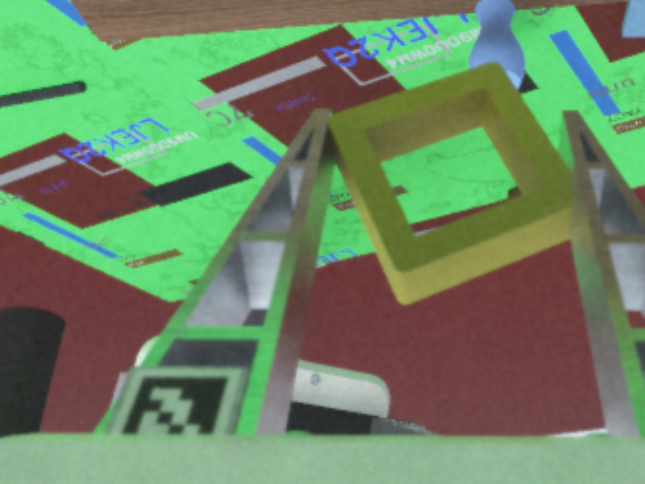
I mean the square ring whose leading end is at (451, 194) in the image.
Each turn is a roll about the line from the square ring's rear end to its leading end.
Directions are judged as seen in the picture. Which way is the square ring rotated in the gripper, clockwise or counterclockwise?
counterclockwise

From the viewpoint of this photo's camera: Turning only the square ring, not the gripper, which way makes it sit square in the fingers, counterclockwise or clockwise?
clockwise

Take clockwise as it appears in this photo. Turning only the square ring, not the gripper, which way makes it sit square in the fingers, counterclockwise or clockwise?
clockwise
